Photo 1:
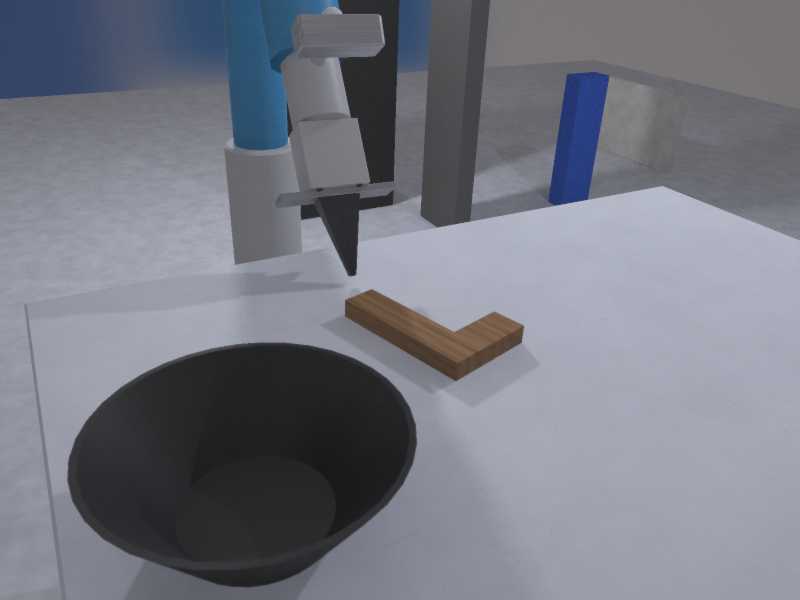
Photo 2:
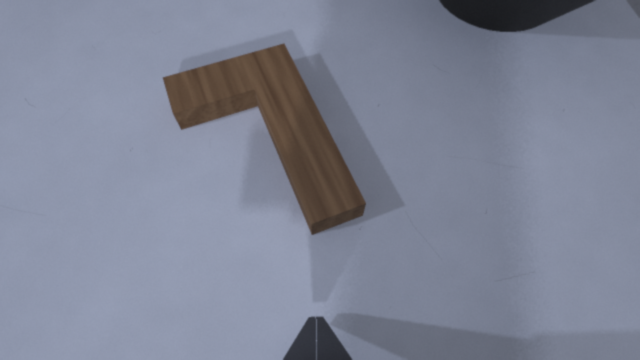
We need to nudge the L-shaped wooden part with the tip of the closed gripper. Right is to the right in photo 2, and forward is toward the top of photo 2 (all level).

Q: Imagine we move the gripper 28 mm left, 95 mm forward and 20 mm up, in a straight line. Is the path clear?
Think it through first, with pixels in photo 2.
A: Path of the gripper's tip: [316, 320] to [258, 108]
Height above the table: 7 mm to 26 mm
Nothing is in the way.
Answer: Yes.
